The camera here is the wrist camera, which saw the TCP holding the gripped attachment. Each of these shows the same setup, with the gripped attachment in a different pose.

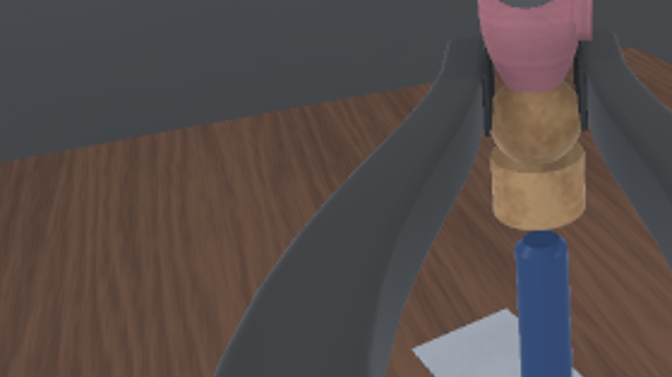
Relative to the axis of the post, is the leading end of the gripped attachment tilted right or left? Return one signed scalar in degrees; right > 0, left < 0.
0
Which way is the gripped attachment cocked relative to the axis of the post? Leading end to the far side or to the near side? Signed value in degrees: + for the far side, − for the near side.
0
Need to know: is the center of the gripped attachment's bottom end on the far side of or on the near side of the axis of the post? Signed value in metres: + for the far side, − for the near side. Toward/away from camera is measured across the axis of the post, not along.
0.0000
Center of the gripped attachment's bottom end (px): (539, 207)

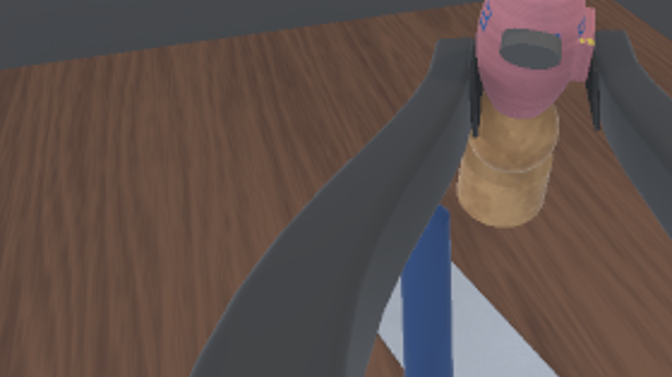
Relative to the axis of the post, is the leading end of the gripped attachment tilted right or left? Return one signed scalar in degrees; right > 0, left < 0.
-7
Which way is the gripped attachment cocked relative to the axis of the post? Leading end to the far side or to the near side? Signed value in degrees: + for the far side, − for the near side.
+17
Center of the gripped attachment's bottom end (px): (500, 193)

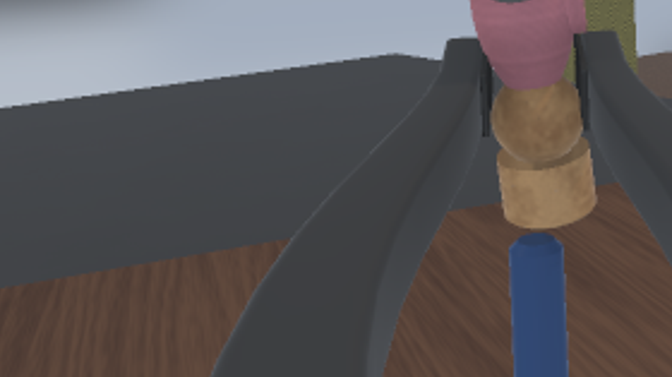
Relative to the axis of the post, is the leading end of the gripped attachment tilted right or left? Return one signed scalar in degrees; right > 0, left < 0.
+5
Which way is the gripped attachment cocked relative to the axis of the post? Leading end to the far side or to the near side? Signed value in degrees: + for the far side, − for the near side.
+8
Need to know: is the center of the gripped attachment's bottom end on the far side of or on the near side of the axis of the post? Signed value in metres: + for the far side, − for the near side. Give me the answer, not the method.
+0.0026
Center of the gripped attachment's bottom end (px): (550, 207)

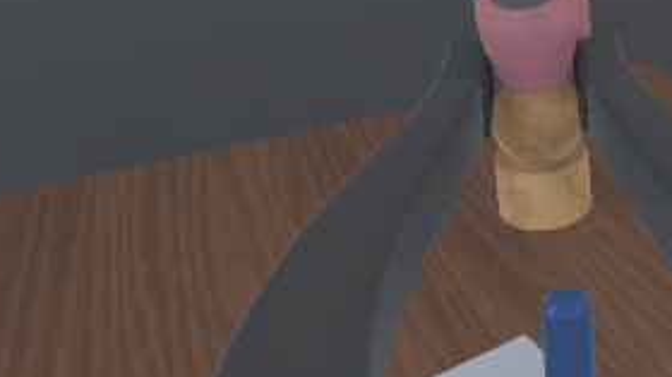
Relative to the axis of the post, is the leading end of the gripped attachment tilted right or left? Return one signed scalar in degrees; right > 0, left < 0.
+2
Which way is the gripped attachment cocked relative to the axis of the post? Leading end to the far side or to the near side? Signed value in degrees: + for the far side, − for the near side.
0
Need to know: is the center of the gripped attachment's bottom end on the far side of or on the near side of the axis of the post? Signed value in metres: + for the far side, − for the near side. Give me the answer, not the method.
-0.0054
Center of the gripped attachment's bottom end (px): (545, 207)
